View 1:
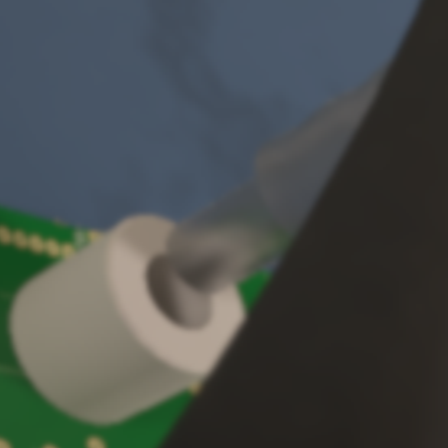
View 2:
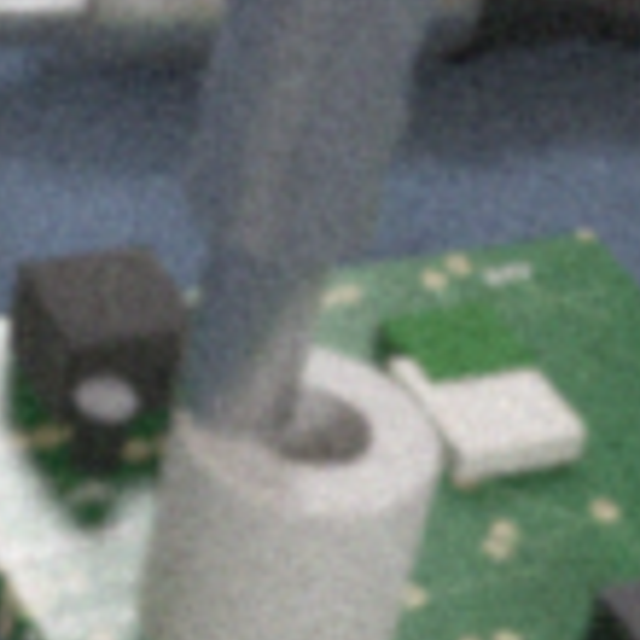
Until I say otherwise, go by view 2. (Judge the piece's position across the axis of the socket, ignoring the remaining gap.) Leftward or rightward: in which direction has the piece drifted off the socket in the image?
Leftward
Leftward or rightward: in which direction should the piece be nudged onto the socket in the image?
Rightward
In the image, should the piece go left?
No
